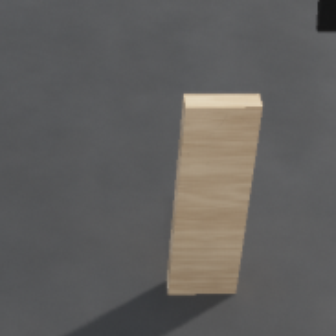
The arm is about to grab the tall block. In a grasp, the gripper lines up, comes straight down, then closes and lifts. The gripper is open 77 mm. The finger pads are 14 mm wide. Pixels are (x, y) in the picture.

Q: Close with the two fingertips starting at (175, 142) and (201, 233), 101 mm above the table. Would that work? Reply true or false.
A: false
